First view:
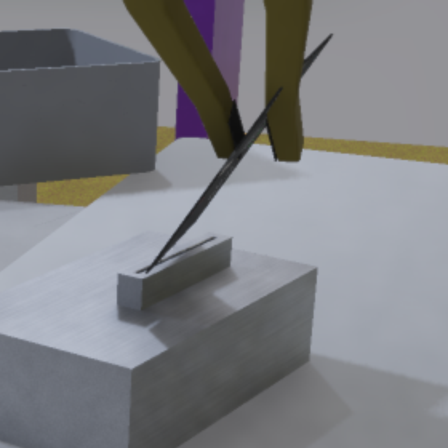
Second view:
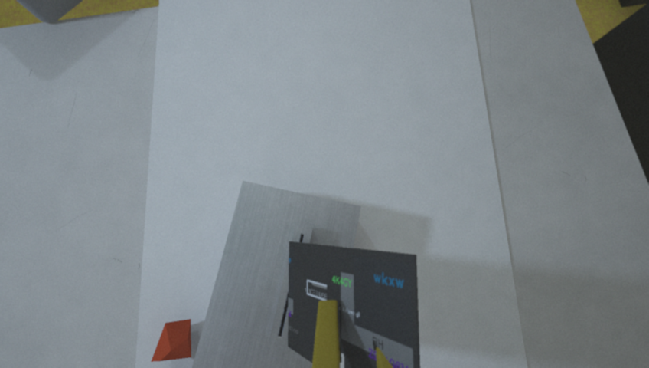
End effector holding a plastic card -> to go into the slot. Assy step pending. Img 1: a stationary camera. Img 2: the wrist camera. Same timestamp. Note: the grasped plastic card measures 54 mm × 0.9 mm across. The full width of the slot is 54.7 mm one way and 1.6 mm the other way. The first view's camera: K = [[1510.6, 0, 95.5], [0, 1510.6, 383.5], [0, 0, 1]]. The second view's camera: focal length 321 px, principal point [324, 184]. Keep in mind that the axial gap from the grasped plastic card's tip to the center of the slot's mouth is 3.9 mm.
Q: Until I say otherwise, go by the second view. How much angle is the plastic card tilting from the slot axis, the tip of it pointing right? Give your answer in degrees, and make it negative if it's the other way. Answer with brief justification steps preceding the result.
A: Tip at [288, 292]
50 mm back along its center line: [347, 315]
If it were straight, that would be at [279, 310]
The difference has a component of 68.1 px right
At about 2.55 px/mm, that's 68.1 / 2.55 = 26.7 mm
Its rear end leans asin(26.7 / 50) = 32° that way, so its tip points left
Answer: -32
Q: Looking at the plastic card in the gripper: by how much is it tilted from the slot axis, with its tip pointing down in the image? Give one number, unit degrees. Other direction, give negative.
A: -4
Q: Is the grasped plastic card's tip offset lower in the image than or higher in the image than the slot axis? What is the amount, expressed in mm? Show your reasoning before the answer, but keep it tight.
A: Tip at [288, 292], slot at [291, 283]
Gap along the axis ≈ 3.9 mm
Pushed straight in, it lands at [289, 291]
Its miss has a component of 8.0 px down in the image
Scale that way ≈ 1.92 px/mm
Offset = 8.0 / 1.92 = 4.2 mm
Answer: lower, 4.2 mm
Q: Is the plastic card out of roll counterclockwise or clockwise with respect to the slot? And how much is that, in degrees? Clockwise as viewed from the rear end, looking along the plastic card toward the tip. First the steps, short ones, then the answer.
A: Across its tip, its midline runs from [288, 343] to [289, 243]
Matched to the slot, that would run from [277, 344] to [299, 244]
So it's rolled about 14° counterclockwise
Answer: counterclockwise, 14°
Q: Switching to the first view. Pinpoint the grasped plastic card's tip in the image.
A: [171, 246]
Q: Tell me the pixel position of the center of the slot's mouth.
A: [177, 254]
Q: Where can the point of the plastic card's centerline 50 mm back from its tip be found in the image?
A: [250, 138]
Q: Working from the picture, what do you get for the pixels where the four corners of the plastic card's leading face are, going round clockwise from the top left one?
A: [192, 221], [194, 222], [148, 273], [146, 271]
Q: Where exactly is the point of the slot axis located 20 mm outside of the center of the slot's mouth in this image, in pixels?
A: [180, 199]
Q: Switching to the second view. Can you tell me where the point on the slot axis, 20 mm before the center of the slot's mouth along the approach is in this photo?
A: [288, 288]
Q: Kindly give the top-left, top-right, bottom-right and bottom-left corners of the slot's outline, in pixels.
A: [300, 235], [303, 235], [281, 335], [278, 334]
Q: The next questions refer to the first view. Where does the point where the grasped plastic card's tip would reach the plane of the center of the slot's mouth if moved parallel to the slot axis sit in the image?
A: [170, 257]
